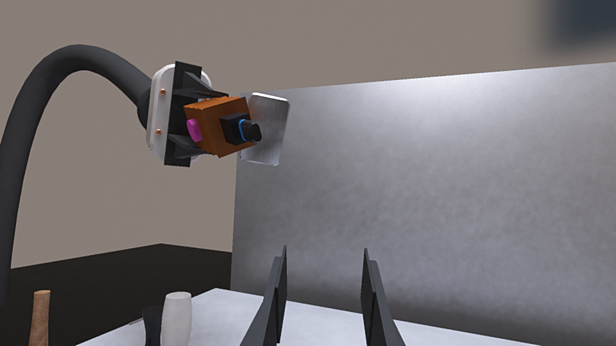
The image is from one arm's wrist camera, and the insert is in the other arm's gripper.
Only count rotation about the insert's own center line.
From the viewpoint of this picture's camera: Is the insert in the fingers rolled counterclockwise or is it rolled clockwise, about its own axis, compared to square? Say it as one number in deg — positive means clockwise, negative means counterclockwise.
-25

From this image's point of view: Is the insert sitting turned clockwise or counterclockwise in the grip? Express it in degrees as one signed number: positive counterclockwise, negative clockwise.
25

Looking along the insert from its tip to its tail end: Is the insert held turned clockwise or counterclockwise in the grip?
counterclockwise
